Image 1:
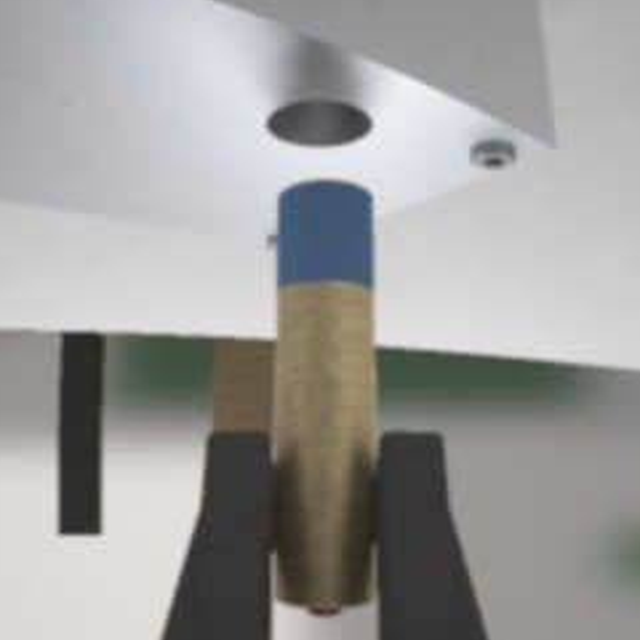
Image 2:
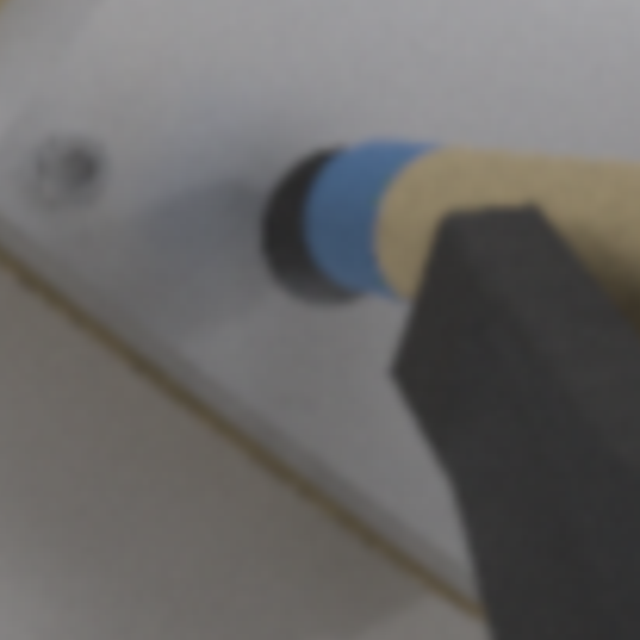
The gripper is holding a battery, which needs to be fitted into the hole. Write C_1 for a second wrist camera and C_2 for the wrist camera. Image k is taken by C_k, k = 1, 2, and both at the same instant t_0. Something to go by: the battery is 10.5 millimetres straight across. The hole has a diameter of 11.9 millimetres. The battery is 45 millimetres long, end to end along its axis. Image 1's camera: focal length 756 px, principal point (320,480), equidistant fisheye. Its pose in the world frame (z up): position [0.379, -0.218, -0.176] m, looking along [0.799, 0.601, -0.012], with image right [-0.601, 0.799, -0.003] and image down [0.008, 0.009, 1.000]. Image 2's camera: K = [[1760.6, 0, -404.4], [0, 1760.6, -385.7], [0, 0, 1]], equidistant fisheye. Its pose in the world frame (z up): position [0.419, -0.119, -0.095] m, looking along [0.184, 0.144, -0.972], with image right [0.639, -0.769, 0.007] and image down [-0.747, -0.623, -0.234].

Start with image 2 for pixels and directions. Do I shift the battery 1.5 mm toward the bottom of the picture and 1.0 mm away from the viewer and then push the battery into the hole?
Yes. It's already straight, so go ahead.
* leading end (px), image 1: (325,195)
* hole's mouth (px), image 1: (319,125)
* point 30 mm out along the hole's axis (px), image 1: (318,389)
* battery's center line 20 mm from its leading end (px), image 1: (325,373)
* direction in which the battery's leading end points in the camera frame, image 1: [0.00, -1.00, 0.01]
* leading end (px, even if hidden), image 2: (373,214)
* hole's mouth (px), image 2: (334,227)
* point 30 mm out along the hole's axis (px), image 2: (540,272)
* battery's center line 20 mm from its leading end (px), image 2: (515,241)
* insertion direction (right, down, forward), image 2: [-0.01, 0.23, 0.97]
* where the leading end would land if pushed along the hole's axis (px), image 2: (326,205)
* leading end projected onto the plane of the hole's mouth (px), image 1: (325,131)
